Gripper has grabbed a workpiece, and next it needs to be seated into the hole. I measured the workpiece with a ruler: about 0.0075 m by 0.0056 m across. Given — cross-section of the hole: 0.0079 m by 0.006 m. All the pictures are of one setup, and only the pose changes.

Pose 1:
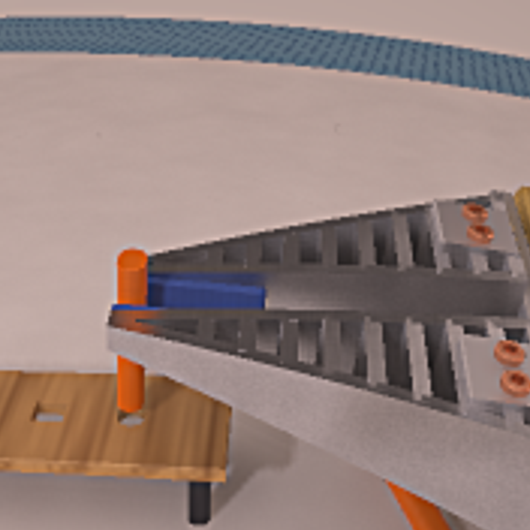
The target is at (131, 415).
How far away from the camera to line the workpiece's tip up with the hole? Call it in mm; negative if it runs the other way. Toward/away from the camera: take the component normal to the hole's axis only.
0.0
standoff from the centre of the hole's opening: 3.8 mm

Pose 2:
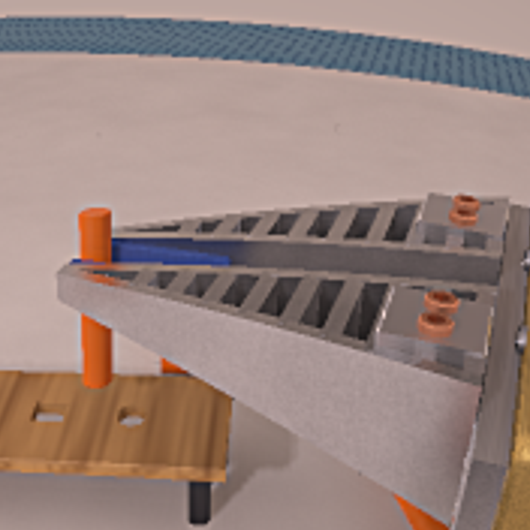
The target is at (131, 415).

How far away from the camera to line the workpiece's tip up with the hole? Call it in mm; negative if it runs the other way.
+0.4
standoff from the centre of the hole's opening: 9.3 mm

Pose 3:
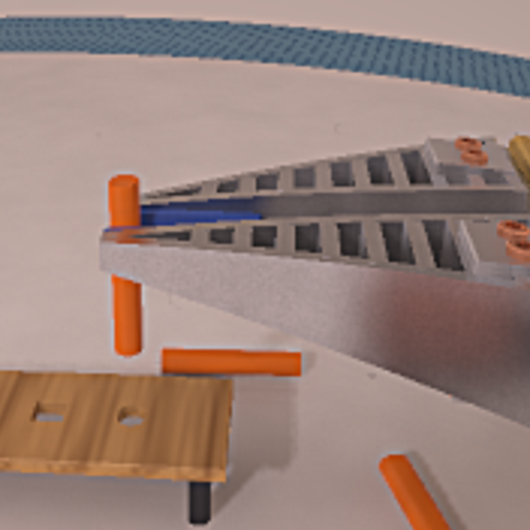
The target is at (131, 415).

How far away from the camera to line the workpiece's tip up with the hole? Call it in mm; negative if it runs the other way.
0.0
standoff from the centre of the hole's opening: 17.0 mm

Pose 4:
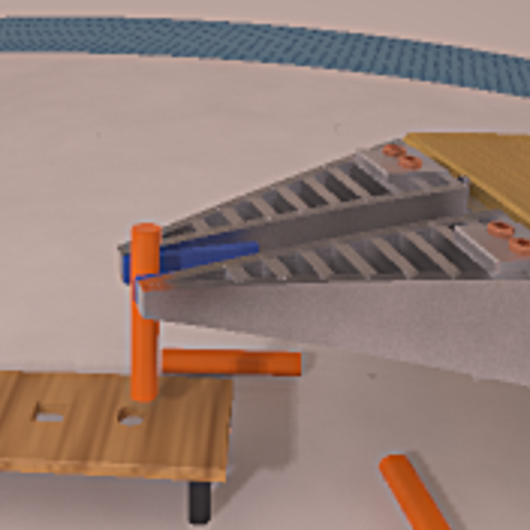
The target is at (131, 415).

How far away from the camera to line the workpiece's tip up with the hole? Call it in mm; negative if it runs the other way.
+0.4
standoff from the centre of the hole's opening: 5.5 mm

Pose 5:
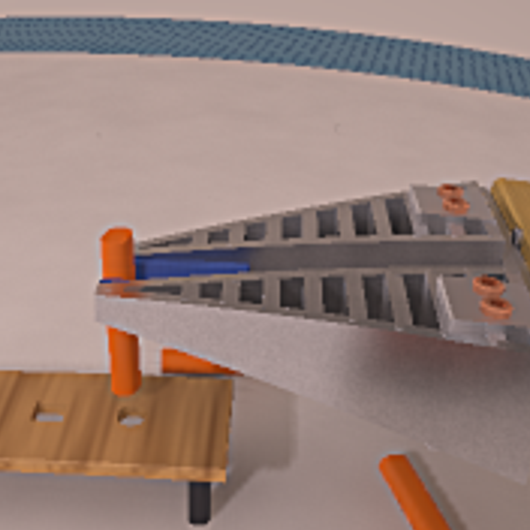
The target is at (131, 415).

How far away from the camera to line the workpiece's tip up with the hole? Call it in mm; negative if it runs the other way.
-3.9
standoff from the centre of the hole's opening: 4.8 mm
